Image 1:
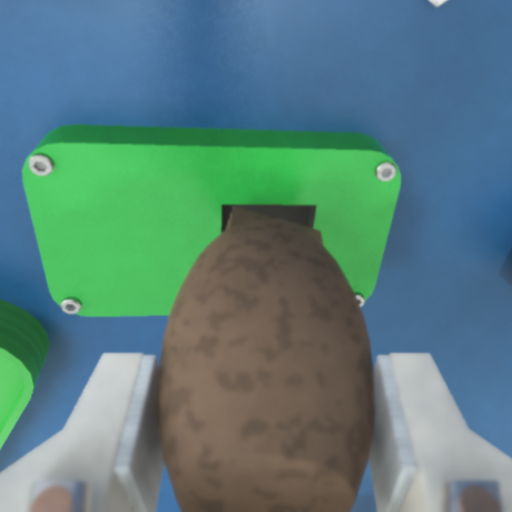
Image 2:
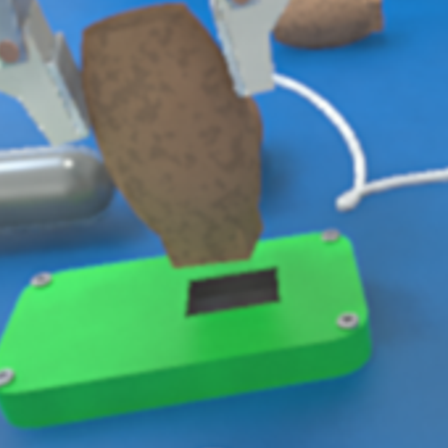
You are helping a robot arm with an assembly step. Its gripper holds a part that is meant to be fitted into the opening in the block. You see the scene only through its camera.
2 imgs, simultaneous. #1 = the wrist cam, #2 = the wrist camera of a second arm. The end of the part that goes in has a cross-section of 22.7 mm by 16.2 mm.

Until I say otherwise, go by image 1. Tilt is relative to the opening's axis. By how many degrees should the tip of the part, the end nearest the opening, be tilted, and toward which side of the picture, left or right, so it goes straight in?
5.5° to the left
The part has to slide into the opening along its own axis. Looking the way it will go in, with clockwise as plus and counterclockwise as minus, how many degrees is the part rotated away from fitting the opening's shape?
+14.3°
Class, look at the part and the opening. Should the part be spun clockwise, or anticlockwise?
anticlockwise
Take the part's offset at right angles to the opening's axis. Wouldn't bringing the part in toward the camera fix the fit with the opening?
No
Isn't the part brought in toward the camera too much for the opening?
Yes
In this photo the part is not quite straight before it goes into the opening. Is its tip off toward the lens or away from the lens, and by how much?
Away from the lens, 2.2°
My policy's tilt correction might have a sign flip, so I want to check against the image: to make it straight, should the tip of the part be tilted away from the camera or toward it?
The tip should be tilted toward the camera.
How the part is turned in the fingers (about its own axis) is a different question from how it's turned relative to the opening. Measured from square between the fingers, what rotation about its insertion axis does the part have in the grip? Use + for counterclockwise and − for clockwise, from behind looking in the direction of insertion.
-18.4°
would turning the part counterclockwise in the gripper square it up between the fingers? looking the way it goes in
yes
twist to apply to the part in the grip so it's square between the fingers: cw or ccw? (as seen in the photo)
ccw
